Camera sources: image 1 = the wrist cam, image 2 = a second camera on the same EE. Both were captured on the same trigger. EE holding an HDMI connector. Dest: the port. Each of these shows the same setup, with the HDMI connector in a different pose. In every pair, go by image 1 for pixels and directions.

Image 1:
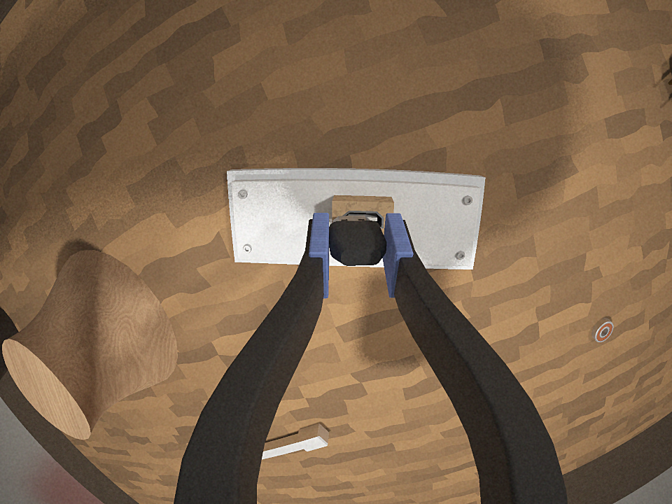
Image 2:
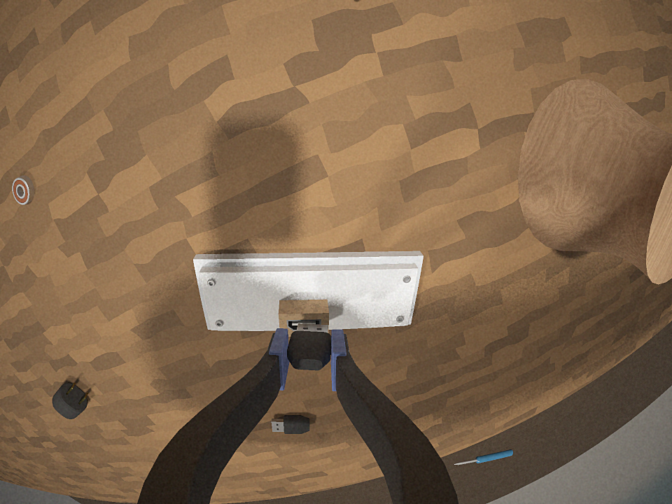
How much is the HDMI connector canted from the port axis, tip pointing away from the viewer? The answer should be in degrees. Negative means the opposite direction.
-8
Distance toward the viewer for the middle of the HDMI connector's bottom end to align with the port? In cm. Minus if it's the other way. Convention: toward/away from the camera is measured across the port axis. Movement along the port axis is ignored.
0.01
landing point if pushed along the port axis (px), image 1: (351, 219)

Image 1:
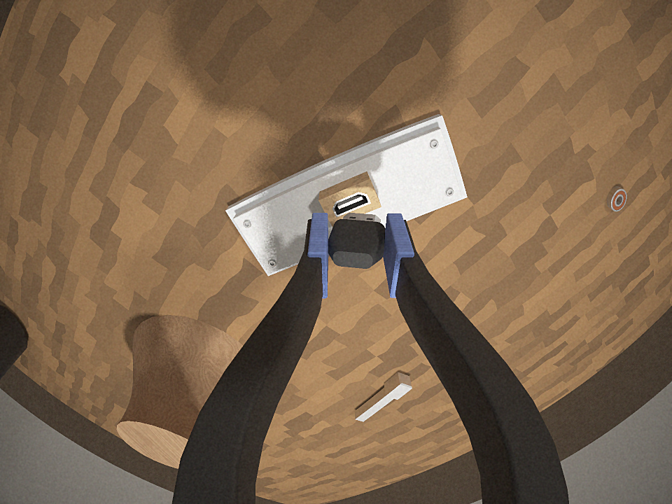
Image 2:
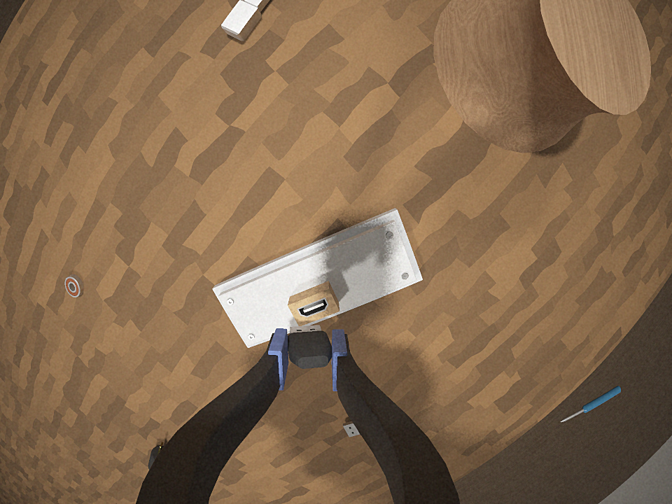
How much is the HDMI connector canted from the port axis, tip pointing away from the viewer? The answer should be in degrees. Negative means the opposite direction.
-1
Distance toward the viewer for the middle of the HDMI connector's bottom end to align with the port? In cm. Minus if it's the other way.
-0.12
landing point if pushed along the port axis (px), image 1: (358, 199)
